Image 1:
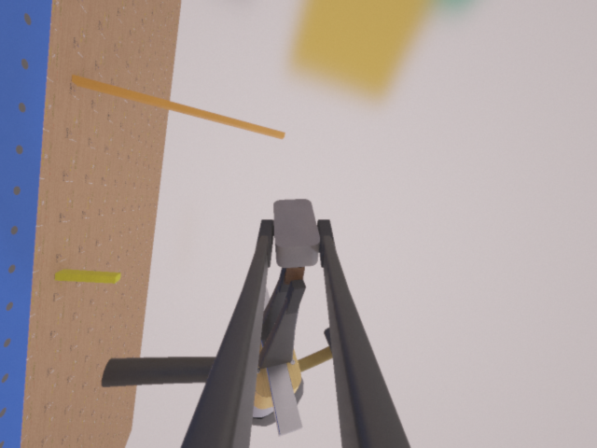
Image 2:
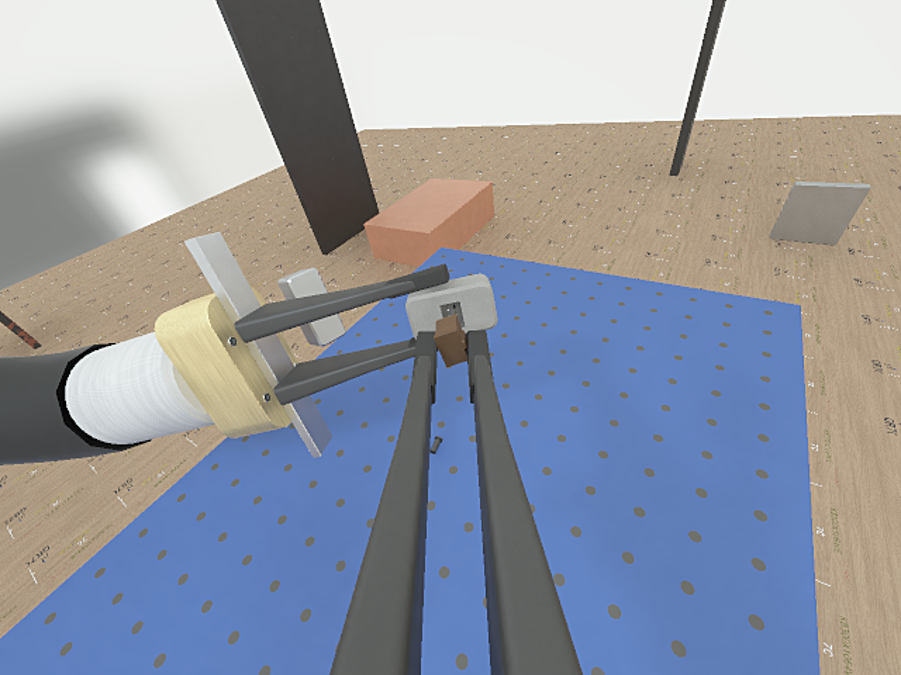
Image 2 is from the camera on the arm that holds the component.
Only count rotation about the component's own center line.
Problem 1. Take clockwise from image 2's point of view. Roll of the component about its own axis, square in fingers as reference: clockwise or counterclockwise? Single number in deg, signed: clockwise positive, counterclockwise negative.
-20
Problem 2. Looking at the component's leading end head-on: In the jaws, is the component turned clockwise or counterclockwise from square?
Clockwise
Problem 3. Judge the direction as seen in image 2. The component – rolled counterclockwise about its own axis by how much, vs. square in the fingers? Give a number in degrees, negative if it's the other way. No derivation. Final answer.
20
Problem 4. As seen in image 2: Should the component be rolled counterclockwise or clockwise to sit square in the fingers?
Clockwise
